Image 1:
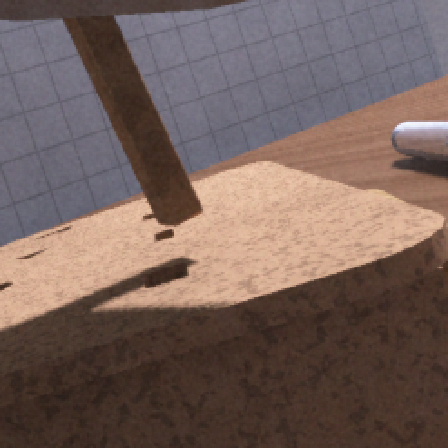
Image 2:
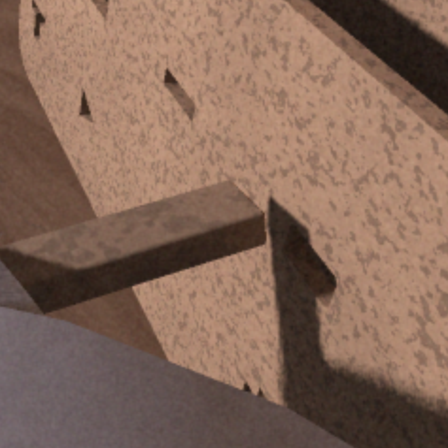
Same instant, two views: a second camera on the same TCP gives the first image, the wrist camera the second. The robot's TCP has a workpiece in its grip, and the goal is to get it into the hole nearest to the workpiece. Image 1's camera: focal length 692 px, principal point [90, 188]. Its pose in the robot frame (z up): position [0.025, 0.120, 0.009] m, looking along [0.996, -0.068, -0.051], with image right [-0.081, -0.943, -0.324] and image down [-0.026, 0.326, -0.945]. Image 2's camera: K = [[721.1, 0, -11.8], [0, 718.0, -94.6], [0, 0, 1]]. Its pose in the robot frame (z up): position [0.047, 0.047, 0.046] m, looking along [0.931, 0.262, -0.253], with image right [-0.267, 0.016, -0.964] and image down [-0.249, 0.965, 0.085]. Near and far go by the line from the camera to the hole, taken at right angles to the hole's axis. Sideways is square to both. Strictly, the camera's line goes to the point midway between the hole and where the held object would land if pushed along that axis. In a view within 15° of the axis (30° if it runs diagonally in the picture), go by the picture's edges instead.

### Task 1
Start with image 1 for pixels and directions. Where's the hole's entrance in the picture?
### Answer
[166, 274]

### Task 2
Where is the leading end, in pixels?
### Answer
[181, 219]

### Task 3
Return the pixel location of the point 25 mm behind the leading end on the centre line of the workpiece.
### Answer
[95, 34]

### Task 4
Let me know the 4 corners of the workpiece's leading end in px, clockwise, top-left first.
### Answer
[161, 225], [186, 213], [202, 213], [176, 226]

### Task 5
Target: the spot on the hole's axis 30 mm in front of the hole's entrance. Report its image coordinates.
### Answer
[82, 27]

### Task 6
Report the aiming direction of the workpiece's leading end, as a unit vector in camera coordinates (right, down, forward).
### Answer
[0.42, 0.90, 0.04]

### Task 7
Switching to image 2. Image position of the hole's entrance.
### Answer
[308, 264]

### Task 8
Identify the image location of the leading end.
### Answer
[248, 210]

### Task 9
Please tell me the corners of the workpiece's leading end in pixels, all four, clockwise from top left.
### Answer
[232, 182], [264, 213], [266, 240], [234, 207]

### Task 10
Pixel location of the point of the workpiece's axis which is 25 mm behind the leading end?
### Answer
[48, 270]

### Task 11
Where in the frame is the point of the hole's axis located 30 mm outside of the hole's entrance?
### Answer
[64, 325]

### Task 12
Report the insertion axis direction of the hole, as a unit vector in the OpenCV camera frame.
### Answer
[0.96, -0.08, 0.25]

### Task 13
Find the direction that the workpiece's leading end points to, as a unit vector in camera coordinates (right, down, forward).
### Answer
[0.96, -0.18, 0.20]

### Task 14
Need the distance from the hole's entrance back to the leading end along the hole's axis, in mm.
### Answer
4.8 mm

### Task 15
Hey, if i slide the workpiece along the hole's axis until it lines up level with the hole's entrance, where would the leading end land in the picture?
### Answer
[284, 202]

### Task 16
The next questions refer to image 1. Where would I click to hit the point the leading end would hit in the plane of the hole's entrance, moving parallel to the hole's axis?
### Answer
[193, 256]

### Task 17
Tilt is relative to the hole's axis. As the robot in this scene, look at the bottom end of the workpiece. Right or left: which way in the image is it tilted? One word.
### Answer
right

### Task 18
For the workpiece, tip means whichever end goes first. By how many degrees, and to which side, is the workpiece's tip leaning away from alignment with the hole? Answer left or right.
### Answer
6 degrees, right

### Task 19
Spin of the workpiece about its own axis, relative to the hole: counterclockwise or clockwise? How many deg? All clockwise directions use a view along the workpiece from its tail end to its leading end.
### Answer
Counterclockwise, 16 deg

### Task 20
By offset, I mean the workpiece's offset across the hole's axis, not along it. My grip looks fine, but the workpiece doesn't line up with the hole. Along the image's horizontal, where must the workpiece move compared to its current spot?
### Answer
To the left of it.

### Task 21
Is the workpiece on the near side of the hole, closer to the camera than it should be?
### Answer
No

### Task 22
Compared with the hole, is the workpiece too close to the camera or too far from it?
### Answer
Too far
